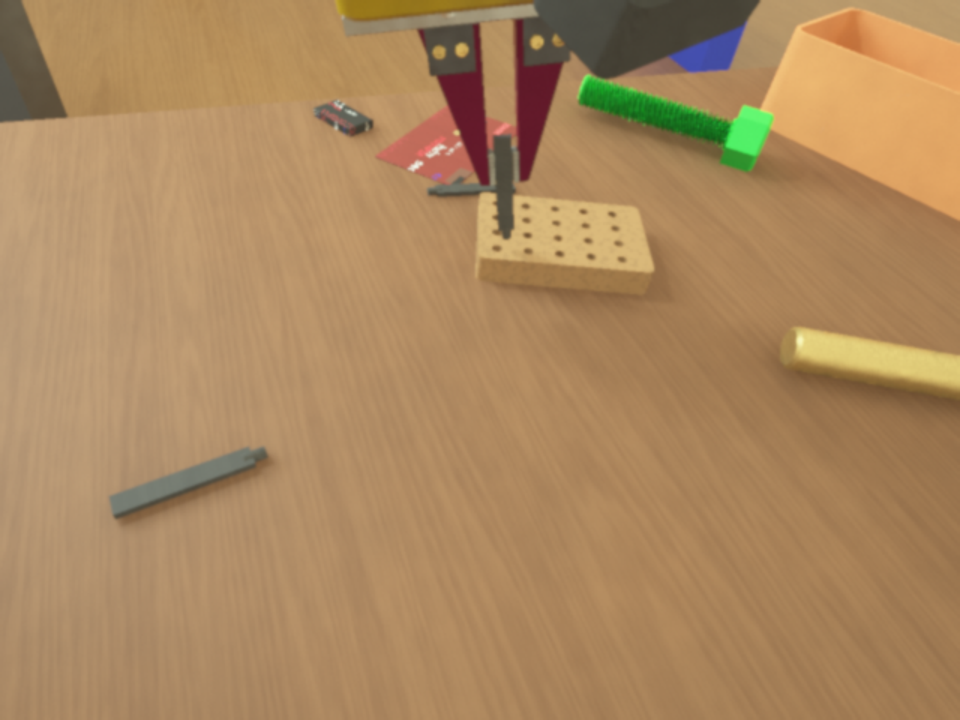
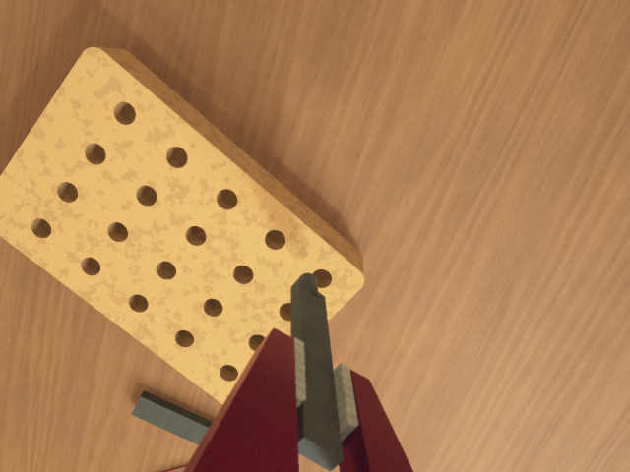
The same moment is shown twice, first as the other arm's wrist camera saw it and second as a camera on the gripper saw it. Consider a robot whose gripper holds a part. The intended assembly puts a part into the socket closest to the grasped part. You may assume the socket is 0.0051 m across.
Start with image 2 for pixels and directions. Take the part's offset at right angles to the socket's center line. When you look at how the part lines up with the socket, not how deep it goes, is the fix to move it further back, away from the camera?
Yes
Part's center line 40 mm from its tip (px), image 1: (502, 157)
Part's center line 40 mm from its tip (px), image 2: (314, 407)

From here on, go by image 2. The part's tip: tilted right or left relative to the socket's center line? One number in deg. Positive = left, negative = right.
8

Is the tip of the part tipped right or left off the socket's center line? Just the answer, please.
Left
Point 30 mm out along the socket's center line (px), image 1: (505, 192)
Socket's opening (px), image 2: (321, 278)
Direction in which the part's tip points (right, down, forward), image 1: [0.07, 0.69, 0.72]
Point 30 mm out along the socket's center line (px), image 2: (311, 341)
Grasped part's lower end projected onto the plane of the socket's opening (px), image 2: (309, 270)
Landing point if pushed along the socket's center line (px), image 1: (504, 248)

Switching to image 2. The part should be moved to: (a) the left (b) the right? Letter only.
b

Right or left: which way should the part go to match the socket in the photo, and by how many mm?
Right, 3.2 mm

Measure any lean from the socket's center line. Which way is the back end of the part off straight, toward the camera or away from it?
Away from the camera, by 6°.

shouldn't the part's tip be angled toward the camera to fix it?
no
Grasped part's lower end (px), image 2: (307, 280)
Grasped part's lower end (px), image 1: (506, 237)
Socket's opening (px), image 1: (497, 248)

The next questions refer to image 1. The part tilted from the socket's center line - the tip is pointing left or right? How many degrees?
Right, 10°

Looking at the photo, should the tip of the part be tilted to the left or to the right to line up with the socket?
To the left.
